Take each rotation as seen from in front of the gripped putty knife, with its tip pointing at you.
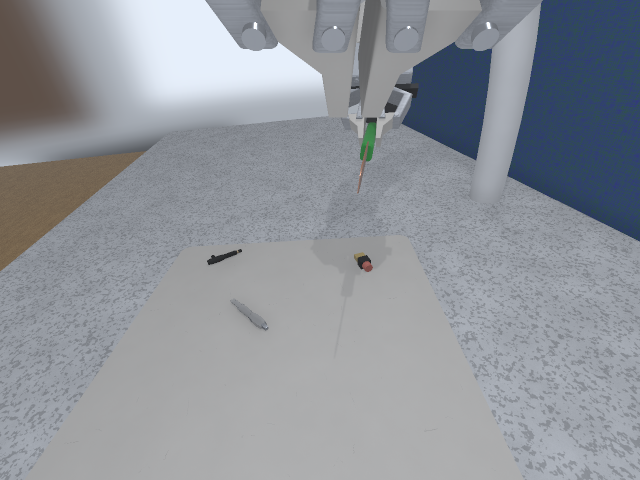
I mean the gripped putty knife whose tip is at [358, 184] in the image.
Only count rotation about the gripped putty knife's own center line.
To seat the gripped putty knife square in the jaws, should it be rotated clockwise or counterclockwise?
Counterclockwise
